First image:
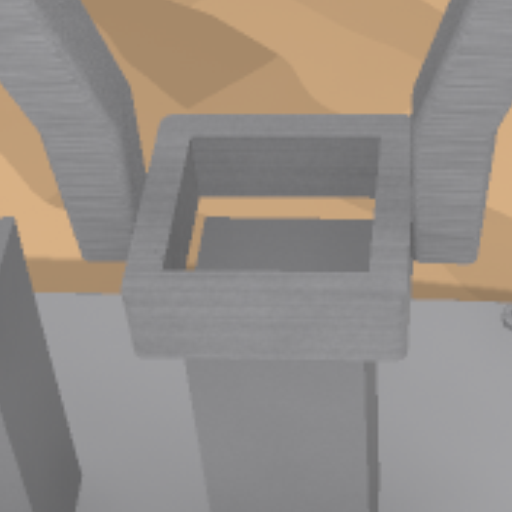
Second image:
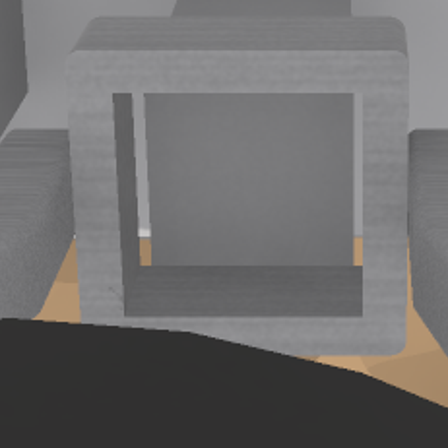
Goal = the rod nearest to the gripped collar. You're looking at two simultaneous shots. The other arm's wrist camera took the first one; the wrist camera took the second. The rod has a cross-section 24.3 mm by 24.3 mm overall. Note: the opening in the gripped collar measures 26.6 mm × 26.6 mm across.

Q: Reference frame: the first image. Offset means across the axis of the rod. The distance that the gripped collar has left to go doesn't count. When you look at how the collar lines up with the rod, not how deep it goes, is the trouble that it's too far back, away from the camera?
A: Yes
